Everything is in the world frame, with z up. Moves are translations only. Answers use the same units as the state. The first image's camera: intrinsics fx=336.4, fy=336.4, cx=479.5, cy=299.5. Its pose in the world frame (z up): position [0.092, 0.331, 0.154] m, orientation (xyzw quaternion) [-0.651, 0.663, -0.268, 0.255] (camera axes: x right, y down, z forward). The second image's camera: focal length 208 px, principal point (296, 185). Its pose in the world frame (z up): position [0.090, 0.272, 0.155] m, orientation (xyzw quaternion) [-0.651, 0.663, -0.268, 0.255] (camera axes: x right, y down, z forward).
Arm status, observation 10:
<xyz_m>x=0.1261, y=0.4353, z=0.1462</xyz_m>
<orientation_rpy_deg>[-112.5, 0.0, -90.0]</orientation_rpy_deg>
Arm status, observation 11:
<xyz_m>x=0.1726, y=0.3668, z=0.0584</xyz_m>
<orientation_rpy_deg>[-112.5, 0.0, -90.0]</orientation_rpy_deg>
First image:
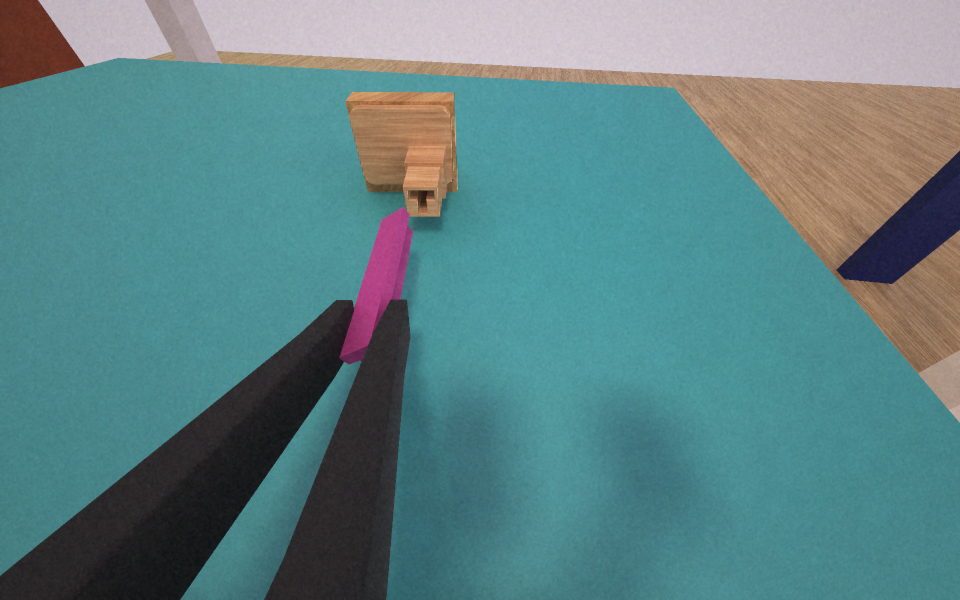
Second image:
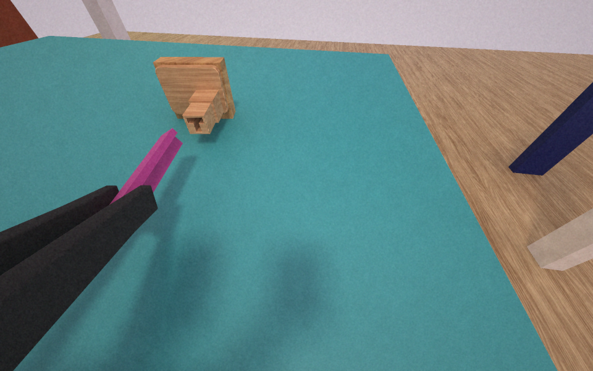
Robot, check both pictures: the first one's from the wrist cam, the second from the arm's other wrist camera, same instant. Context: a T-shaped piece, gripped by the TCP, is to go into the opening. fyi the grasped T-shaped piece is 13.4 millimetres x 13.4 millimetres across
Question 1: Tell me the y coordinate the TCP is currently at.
0.3668

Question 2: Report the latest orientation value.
[-112.5, 0.0, -90.0]

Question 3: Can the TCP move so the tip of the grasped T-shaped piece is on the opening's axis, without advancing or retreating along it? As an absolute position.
x=0.1726, y=0.3603, z=0.0523

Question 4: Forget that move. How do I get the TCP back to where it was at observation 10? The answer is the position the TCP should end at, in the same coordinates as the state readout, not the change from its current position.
x=0.1261, y=0.4353, z=0.1462
